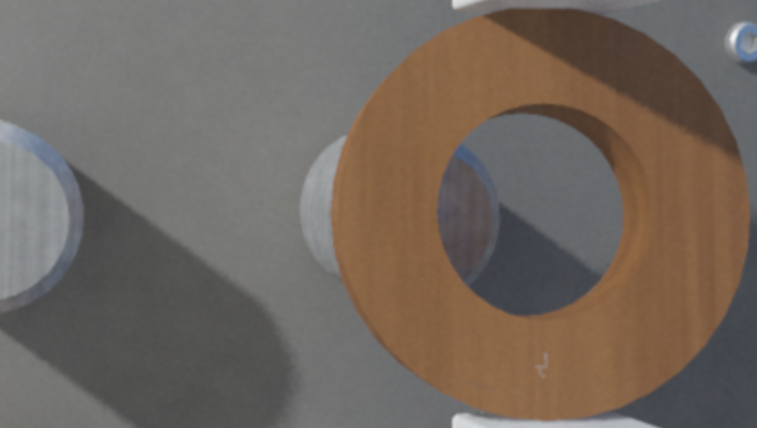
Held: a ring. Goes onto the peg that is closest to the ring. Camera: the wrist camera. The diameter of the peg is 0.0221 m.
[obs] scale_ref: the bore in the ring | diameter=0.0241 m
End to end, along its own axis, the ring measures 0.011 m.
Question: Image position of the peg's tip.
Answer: [427, 222]

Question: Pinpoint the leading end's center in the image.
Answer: [523, 214]

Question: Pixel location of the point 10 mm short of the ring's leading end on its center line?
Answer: [543, 211]

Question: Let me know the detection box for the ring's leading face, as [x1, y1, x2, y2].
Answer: [332, 24, 712, 407]

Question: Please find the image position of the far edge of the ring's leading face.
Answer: [709, 258]

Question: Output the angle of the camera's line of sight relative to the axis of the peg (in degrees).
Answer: 25

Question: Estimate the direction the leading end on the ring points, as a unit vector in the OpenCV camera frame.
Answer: [-0.03, 0.05, 1.00]

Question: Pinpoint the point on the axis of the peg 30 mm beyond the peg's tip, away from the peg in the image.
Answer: [545, 257]

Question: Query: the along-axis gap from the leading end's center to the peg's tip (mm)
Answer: 9.6

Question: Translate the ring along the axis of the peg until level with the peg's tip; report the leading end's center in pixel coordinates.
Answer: [486, 205]

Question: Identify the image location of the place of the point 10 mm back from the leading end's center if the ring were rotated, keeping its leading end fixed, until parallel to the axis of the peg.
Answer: [565, 224]

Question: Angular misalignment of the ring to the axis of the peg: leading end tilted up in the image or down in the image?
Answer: Down

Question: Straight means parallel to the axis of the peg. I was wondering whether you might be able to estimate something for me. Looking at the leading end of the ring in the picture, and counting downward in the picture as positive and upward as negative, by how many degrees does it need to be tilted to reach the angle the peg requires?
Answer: -4°

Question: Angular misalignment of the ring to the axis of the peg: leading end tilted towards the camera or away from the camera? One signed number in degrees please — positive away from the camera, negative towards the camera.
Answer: 17

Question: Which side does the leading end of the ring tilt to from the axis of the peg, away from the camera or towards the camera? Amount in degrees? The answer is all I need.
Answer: 17° away

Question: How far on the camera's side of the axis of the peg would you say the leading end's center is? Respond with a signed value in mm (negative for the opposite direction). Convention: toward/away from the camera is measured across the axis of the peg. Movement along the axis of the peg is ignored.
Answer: -7.4

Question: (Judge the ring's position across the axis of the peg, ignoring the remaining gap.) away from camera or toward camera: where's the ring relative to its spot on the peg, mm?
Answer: away from camera, 7.4 mm

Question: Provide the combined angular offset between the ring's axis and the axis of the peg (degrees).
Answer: 17

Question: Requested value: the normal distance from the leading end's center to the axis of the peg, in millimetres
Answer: 8.3
